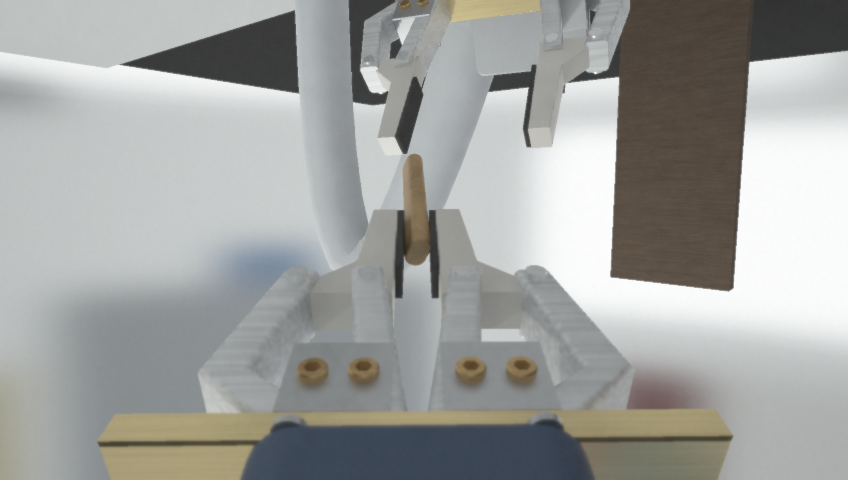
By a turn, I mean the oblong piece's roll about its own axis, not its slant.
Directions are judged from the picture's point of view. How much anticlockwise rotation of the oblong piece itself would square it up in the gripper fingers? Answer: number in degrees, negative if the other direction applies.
+23
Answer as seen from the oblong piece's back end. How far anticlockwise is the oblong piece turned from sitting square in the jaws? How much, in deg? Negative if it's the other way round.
-23
